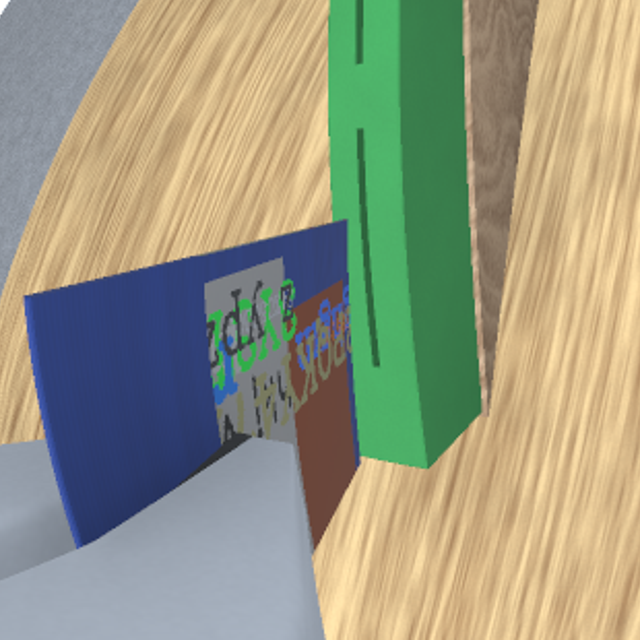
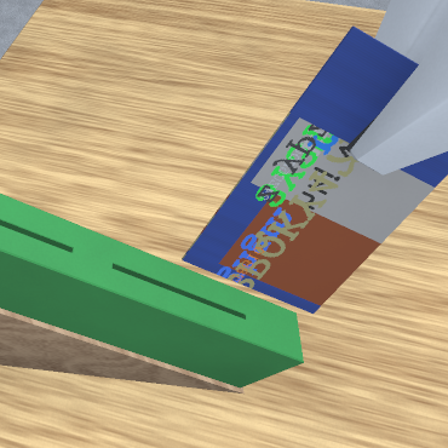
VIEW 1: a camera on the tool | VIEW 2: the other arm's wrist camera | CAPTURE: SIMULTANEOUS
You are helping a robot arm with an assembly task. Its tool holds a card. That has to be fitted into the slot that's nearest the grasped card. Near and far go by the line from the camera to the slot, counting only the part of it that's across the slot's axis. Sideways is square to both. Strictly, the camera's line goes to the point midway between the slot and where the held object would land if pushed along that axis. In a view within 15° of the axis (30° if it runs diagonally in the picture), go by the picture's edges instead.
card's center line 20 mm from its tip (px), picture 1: (320, 378)
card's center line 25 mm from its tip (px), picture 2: (293, 235)
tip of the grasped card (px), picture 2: (249, 287)
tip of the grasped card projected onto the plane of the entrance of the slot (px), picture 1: (382, 331)
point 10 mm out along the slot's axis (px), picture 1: (340, 258)
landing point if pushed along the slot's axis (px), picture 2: (225, 302)
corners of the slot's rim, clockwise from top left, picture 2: (114, 263), (244, 314), (245, 318), (113, 268)
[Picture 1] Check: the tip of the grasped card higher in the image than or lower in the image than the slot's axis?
lower
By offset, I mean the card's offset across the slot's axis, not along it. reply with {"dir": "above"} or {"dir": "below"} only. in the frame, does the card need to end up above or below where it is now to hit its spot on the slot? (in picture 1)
{"dir": "above"}
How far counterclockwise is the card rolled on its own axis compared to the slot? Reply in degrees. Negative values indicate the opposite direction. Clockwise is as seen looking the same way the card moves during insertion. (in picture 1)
-2
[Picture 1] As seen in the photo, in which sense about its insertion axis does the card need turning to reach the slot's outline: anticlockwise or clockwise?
anticlockwise
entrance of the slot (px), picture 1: (365, 251)
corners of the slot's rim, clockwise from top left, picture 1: (356, 131), (363, 130), (379, 365), (372, 364)
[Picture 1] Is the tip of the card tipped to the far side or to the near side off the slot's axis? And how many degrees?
18 degrees to the far side
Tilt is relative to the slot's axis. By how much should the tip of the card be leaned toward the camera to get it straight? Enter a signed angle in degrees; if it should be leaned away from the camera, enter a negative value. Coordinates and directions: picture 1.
18°
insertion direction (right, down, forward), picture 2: [-0.48, 0.57, 0.67]
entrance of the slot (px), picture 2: (182, 292)
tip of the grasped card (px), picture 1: (349, 347)
